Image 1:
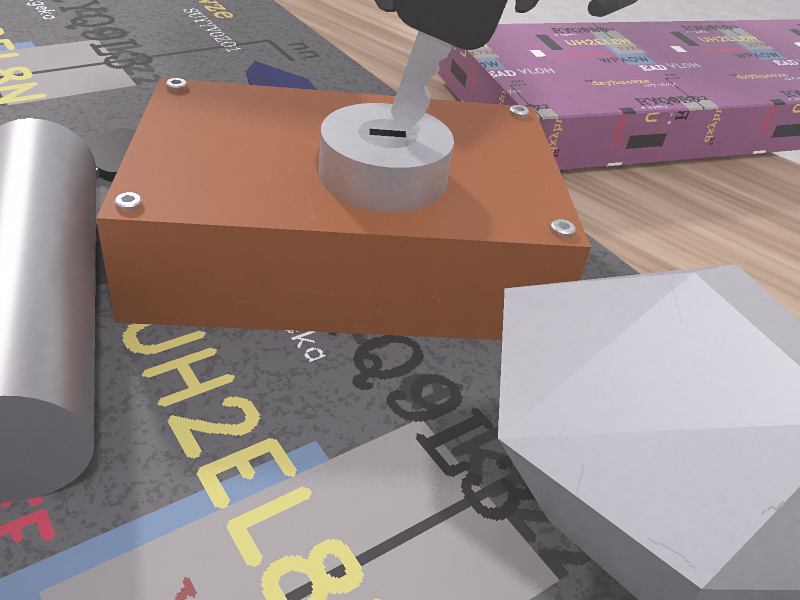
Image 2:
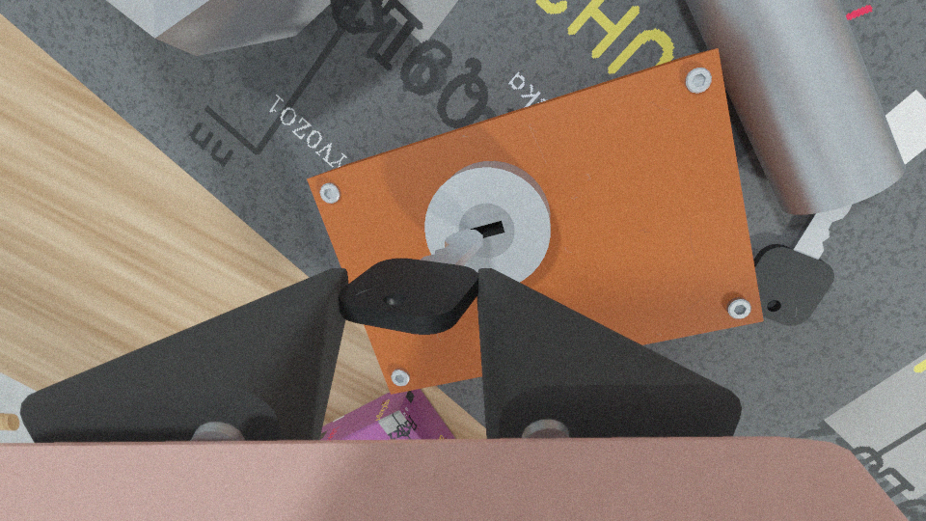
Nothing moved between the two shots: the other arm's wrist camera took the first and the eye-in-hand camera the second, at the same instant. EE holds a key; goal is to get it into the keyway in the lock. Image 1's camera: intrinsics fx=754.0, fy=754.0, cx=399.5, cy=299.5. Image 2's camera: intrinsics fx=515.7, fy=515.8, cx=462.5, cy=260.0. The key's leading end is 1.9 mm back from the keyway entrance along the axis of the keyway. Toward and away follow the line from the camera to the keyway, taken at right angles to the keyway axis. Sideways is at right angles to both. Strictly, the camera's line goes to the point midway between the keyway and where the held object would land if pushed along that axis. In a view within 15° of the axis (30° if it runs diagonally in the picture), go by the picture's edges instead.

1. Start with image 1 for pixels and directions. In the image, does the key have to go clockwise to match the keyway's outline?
No.

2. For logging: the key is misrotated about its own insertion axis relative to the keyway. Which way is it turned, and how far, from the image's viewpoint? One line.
clockwise 17.9 degrees

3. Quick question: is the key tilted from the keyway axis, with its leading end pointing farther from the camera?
No

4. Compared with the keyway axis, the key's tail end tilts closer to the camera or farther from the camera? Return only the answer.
Farther

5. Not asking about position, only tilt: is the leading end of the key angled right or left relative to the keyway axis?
Left

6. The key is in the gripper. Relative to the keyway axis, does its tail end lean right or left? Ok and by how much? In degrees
Right, 12.2°

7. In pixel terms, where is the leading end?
(403, 128)

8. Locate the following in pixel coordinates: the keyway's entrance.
(387, 133)

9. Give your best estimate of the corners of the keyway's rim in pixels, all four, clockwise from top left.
(369, 128), (405, 131), (406, 137), (369, 135)

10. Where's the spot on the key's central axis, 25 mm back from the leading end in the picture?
(440, 24)

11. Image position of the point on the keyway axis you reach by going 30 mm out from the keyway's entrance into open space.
(401, 3)

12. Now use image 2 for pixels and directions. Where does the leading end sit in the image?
(471, 234)

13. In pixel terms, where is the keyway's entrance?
(486, 230)

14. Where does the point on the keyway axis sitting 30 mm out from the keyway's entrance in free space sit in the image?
(468, 271)

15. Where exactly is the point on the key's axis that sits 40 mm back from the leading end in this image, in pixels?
(396, 307)

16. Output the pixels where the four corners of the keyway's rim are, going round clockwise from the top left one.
(468, 229), (501, 220), (505, 232), (471, 241)

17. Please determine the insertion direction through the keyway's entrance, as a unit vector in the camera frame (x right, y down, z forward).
[0.16, -0.31, 0.94]

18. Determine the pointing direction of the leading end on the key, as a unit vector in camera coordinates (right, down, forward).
[0.35, -0.37, 0.86]

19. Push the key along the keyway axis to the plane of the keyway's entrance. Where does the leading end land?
(472, 232)

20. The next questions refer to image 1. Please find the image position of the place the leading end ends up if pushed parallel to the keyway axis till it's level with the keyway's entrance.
(402, 135)

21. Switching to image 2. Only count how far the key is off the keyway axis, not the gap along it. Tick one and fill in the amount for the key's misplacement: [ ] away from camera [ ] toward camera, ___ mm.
Away from camera, 1.8 mm

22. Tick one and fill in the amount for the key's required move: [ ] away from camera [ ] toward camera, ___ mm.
Toward camera, 1.8 mm

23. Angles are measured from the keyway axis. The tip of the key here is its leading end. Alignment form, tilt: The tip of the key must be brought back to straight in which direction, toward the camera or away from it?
The tip must be brought back 8.8° away from the camera.

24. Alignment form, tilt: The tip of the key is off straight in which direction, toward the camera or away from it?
The tip is off straight by 8.8° toward the camera.

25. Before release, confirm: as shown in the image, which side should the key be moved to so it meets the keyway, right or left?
Right

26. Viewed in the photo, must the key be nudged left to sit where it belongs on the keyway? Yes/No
No
